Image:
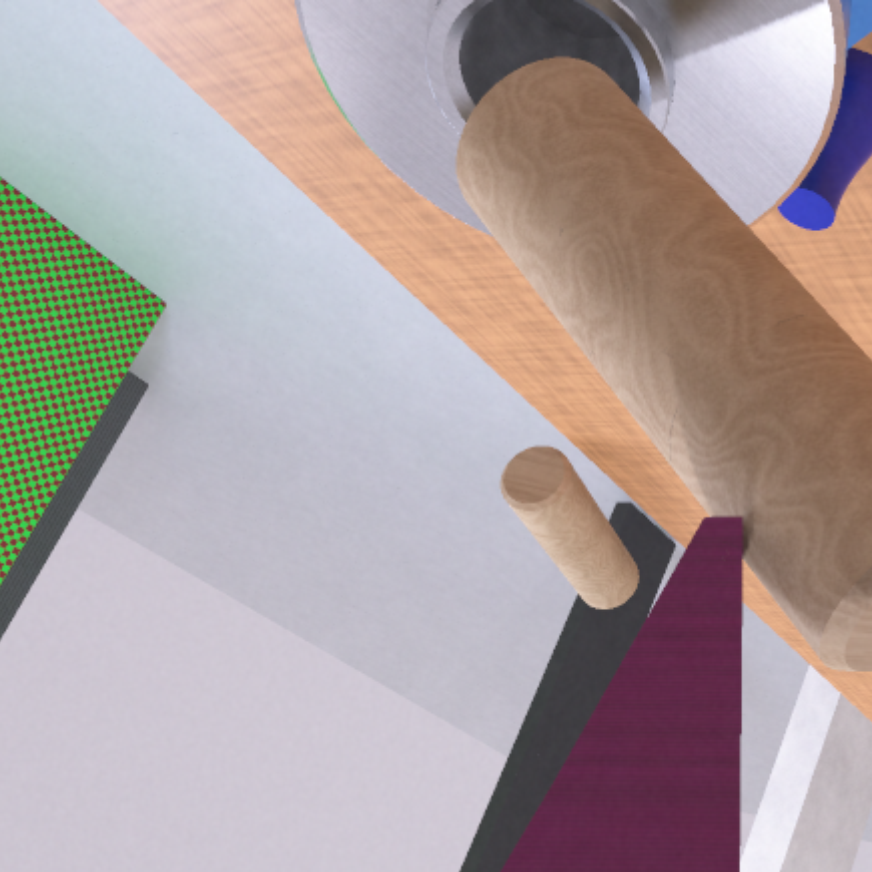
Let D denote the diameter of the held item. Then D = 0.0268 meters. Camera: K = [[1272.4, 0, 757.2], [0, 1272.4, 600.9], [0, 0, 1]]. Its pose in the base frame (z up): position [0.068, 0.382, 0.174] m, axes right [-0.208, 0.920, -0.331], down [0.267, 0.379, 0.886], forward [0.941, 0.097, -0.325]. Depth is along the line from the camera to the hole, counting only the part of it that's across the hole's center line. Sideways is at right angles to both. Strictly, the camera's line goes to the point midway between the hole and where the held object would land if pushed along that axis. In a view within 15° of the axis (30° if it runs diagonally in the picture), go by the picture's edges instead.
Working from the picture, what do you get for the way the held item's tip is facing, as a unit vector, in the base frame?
[0.33, -0.73, -0.59]

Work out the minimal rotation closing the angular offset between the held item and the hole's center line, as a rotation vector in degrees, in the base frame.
[37, 9, 9]

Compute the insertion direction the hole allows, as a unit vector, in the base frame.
[0.28, -0.17, -0.94]

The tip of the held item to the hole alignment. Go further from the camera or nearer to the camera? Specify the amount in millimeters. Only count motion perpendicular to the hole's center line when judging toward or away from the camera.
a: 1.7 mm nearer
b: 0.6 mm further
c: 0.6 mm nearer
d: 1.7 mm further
d

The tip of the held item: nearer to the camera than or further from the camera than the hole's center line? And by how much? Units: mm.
nearer, 1.7 mm

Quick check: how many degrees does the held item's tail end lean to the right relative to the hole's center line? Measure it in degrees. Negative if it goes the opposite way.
36

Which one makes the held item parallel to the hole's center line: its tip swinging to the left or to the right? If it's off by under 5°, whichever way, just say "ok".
right

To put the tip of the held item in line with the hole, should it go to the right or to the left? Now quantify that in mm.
left, 0.8 mm
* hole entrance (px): [547, 86]
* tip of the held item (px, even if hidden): [536, 139]
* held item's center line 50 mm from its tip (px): [725, 362]
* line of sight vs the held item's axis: 43°
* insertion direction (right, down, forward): [0.10, -0.83, 0.55]
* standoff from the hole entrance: 14.2 mm
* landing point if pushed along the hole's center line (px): [555, 79]
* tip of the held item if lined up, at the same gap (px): [528, 145]
